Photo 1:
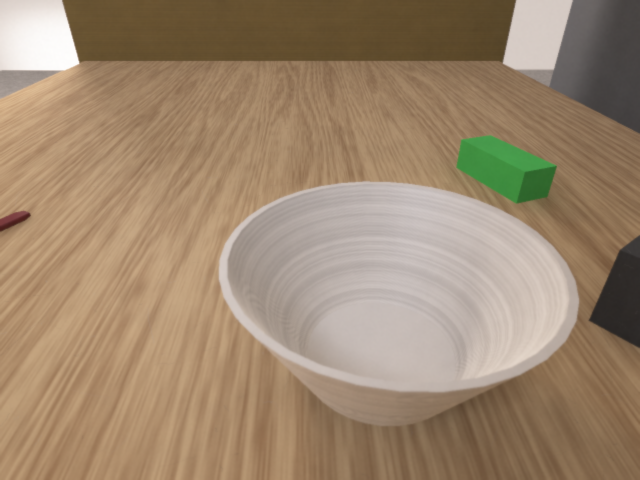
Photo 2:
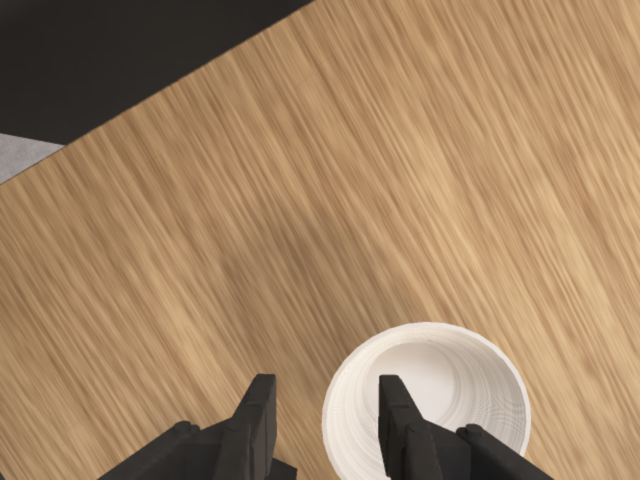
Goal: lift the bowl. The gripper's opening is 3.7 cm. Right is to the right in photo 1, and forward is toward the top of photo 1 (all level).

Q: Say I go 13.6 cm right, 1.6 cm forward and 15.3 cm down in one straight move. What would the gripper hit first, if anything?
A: Nothing
